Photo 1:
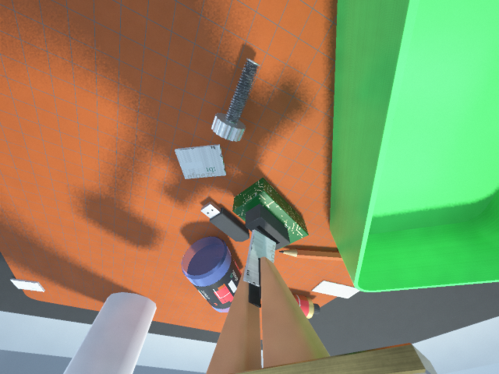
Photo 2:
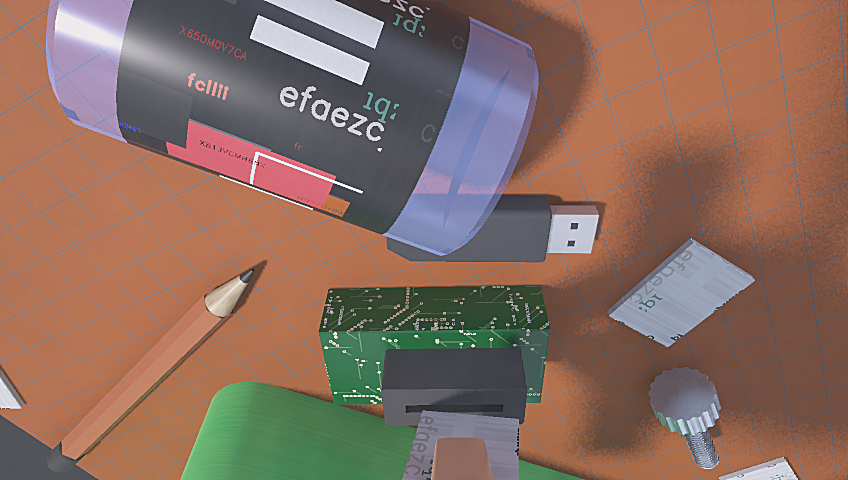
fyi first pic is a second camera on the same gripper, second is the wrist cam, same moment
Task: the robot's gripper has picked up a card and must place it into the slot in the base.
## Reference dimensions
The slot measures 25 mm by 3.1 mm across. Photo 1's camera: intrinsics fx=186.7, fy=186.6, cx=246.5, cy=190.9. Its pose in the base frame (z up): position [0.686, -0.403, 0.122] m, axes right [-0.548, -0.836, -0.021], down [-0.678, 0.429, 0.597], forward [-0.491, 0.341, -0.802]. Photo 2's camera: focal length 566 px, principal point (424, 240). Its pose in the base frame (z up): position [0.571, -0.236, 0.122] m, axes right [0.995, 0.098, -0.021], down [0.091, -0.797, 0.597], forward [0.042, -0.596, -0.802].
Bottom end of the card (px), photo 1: (264, 236)
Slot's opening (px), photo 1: (268, 235)
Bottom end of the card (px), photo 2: (470, 417)
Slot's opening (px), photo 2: (454, 408)
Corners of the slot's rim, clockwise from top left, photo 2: (404, 405), (503, 404), (502, 412), (405, 412)
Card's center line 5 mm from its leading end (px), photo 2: (468, 429)
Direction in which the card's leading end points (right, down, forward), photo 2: [0.16, -0.28, 0.94]
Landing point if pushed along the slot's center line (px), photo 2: (469, 406)
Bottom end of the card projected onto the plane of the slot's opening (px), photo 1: (264, 232)
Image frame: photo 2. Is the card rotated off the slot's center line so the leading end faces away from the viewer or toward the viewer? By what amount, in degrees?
20.3° away
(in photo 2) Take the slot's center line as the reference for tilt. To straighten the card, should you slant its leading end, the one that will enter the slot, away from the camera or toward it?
toward
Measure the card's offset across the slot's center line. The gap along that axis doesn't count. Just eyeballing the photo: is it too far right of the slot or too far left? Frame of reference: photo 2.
It's too far right.
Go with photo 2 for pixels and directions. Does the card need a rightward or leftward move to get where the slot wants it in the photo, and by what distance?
Leftward, 4.0 mm
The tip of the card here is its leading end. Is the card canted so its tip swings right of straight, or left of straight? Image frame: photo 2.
Right
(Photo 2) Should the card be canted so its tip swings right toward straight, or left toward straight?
Left
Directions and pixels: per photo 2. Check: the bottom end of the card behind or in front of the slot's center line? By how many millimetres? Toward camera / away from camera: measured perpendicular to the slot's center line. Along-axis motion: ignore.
0.6 mm in front
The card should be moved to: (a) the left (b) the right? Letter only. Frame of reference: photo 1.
b
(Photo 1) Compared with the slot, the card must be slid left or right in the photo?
Right
